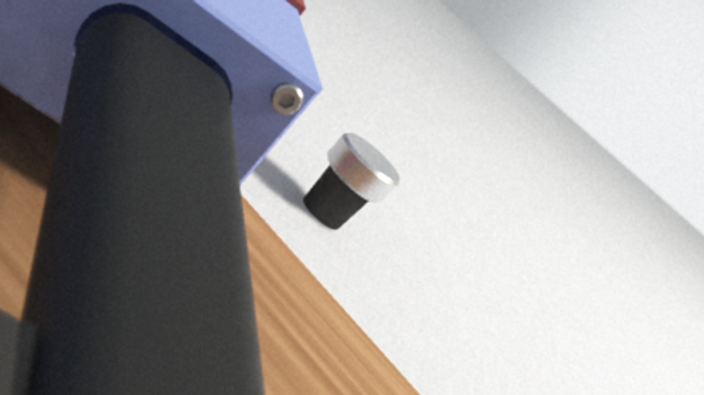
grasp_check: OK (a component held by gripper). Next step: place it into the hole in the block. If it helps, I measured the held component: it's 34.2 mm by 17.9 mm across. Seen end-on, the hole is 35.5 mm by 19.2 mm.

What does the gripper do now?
It's lined up and straight, so guide it straight in.
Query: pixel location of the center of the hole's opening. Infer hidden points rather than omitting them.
(153, 74)
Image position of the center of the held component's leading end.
(153, 79)
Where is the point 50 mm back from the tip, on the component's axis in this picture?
(150, 196)
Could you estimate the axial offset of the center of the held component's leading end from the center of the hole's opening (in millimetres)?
2.6 mm
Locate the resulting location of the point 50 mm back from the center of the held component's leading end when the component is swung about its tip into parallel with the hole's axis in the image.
(152, 196)
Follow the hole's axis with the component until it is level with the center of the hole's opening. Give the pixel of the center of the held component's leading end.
(153, 75)
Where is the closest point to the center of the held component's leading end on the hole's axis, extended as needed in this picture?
(153, 79)
